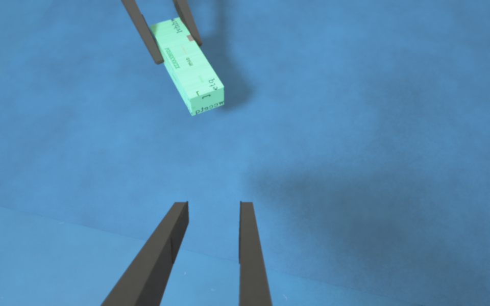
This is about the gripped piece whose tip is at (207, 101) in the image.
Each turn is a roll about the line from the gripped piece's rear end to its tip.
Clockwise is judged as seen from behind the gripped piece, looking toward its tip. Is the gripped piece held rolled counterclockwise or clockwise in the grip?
counterclockwise
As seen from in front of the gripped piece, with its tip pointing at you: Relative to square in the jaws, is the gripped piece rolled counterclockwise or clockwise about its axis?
clockwise
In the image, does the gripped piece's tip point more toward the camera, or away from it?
toward
